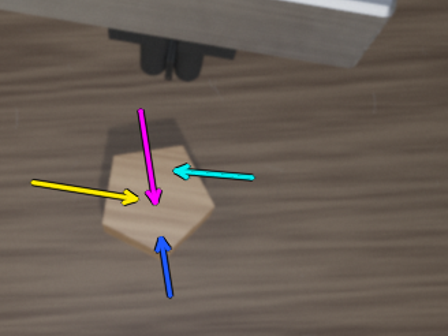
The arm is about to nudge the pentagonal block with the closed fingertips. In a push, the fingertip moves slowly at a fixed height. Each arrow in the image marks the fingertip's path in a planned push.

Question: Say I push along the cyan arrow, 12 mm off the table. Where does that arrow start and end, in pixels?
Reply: From (252, 177) to (176, 170)

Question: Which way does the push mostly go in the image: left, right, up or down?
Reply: left

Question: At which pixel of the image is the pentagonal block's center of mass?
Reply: (155, 202)

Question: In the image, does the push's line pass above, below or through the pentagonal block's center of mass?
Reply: Above it

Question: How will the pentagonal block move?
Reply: It slides, and turns counterclockwise by about 25° (seen from above).
